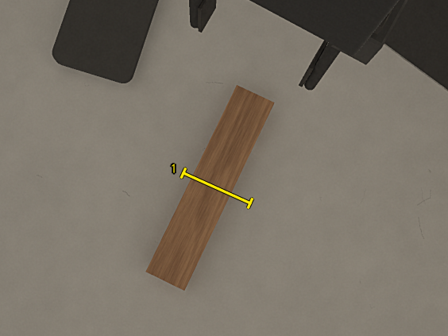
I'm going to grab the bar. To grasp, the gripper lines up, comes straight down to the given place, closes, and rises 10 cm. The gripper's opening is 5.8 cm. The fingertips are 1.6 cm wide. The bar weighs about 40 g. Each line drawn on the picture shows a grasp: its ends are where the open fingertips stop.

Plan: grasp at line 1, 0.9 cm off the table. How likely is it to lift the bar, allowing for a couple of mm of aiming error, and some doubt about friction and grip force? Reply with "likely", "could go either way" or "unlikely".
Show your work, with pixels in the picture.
Open fingertips: [183, 173] and [250, 203]
Way in: clear.
The fingers overlap it by 0.3 cm from their tips.
Width at the pads: 3.2 cm
Once gripped, the pads press on it head-on.
Weight: about 40 g
Center of mass: [211, 186], 0.0 cm horizontally from the middle of where it's gripped
The pads can hold that.
Answer: likely
